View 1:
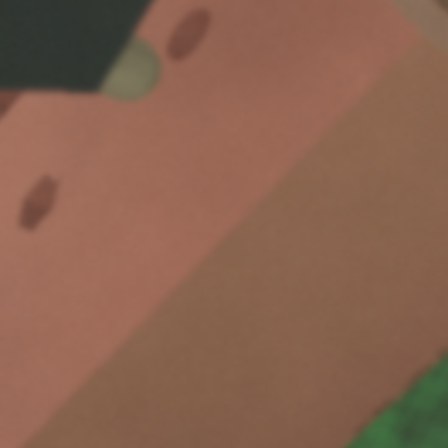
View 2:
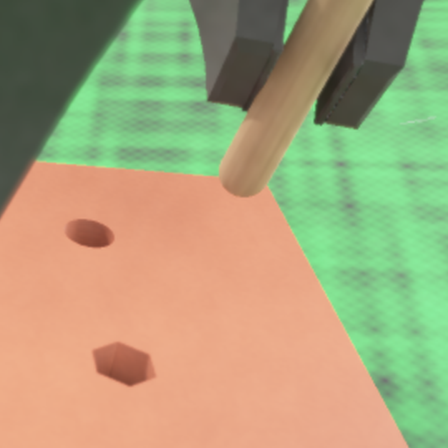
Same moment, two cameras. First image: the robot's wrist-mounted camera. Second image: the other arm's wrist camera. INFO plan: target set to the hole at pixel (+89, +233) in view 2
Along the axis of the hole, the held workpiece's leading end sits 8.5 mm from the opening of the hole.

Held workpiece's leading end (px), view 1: (151, 79)
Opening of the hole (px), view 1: (187, 34)
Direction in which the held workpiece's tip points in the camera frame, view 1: [0.81, 0.35, 0.47]
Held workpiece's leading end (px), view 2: (233, 191)
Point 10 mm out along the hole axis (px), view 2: (105, 163)
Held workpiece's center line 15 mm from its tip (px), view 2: (291, 87)
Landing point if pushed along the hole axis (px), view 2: (216, 249)
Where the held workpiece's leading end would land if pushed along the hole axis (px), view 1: (222, 125)
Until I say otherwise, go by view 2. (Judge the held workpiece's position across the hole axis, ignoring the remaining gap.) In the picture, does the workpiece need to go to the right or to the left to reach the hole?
It needs to go to the left.
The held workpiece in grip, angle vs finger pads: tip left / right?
Left
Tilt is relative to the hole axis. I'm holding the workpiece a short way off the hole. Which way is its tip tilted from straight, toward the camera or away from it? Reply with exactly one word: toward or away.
away
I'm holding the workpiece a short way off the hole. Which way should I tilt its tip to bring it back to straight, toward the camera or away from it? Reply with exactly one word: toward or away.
toward
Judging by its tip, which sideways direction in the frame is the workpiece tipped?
Left
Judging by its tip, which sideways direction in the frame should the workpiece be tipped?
Right
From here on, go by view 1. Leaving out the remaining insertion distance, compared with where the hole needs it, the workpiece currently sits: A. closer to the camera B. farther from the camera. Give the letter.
A
